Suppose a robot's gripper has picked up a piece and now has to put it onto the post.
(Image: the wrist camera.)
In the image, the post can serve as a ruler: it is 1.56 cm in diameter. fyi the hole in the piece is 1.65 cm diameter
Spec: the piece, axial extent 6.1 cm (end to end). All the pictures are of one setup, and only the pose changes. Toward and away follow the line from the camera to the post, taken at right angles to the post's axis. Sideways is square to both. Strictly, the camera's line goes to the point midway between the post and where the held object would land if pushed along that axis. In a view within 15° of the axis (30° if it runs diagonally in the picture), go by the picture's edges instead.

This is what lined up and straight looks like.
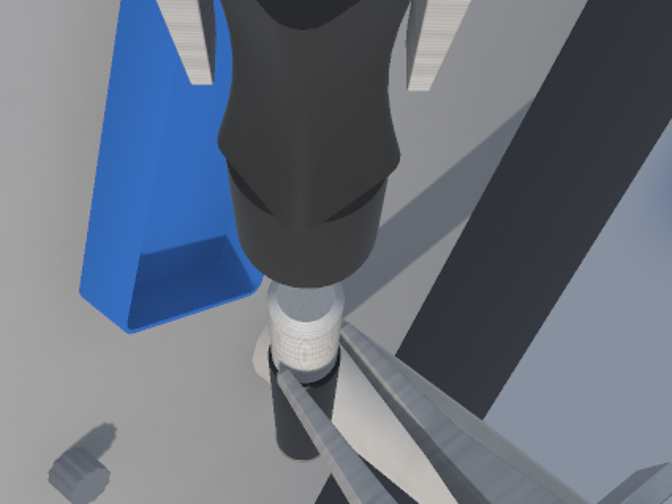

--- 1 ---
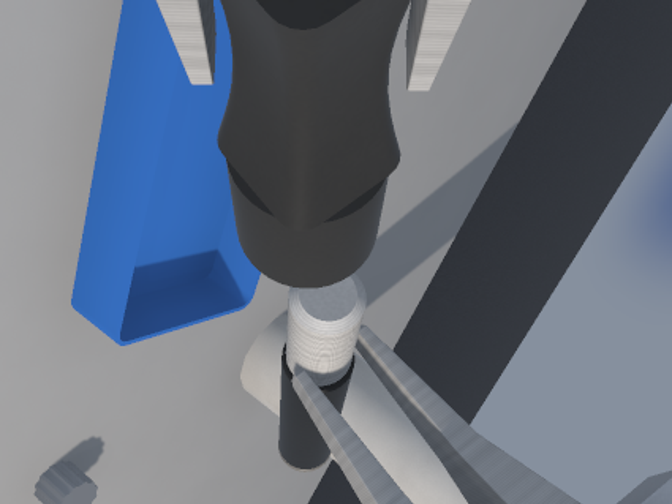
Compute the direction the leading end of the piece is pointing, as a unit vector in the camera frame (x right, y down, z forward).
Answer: [-0.03, 0.20, 0.98]

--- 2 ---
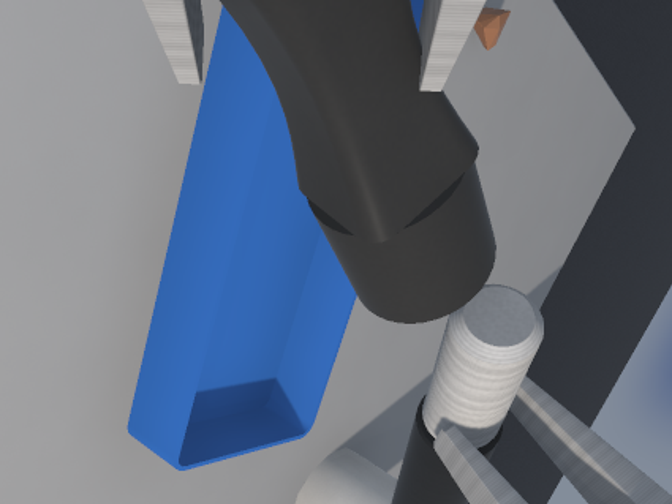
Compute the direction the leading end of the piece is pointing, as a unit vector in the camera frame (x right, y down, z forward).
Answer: [0.33, 0.39, 0.86]

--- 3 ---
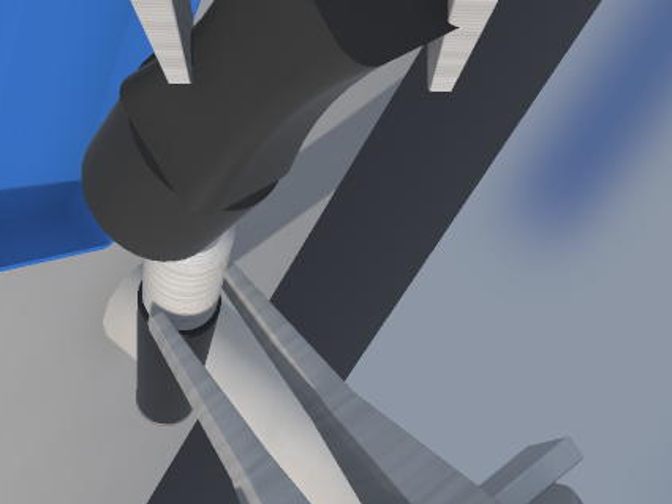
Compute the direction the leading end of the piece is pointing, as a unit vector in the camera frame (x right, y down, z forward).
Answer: [-0.52, 0.11, 0.85]

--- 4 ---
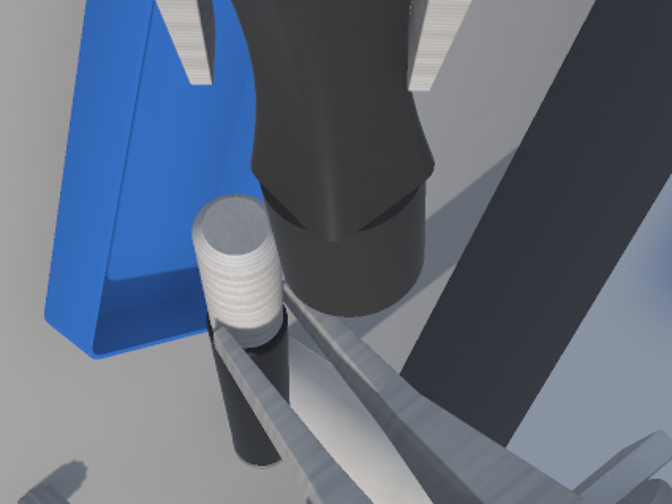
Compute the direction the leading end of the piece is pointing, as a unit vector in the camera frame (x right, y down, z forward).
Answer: [0.10, 0.34, 0.93]

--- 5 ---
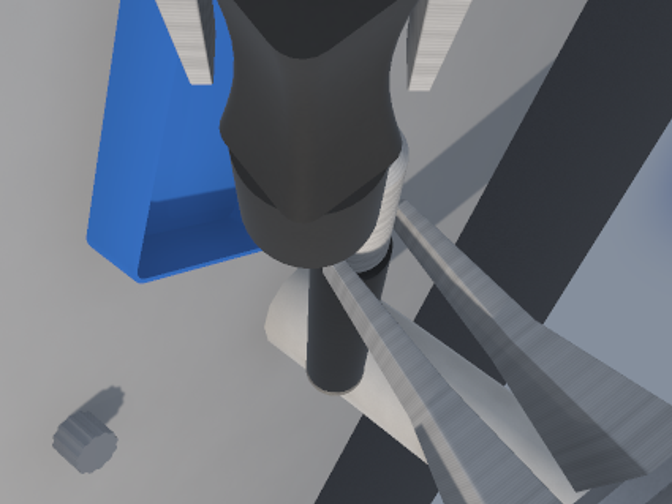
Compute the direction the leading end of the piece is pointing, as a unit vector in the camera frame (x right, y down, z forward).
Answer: [-0.02, 0.10, 0.99]

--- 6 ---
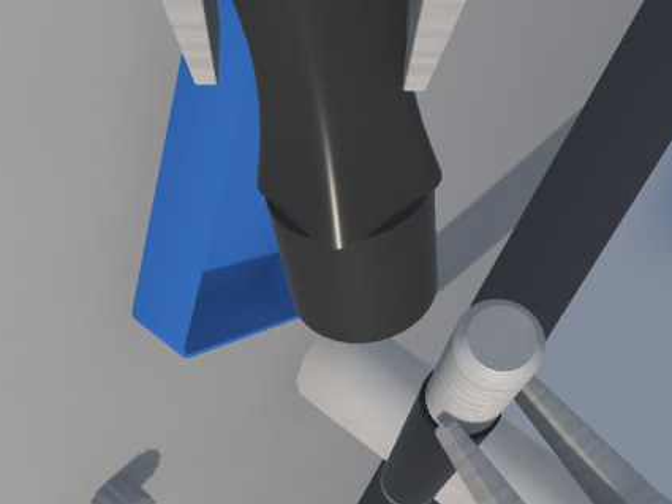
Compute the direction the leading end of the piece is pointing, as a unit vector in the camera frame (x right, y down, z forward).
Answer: [0.14, 0.48, 0.86]
